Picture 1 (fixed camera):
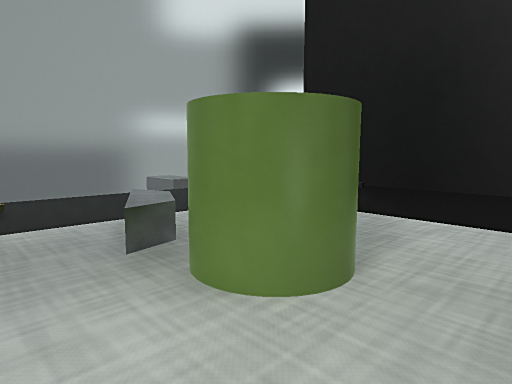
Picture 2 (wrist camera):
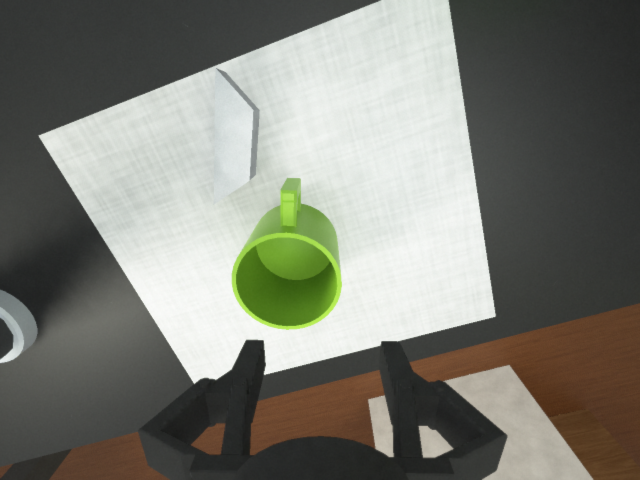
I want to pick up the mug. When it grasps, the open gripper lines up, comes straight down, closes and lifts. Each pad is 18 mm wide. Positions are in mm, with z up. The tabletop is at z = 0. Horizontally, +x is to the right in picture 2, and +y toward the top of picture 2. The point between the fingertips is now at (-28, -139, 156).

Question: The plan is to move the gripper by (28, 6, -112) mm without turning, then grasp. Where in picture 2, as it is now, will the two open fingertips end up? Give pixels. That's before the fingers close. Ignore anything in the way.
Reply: (319, 256) and (391, 256)

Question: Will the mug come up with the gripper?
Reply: Yes
